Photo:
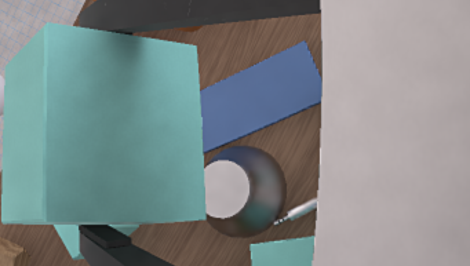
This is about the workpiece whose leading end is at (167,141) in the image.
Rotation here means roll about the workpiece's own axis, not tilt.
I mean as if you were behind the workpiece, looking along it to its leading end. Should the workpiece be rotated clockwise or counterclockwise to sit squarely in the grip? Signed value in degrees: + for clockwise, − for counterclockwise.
16
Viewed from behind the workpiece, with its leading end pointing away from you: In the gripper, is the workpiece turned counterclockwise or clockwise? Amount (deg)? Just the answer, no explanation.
16 degrees counterclockwise
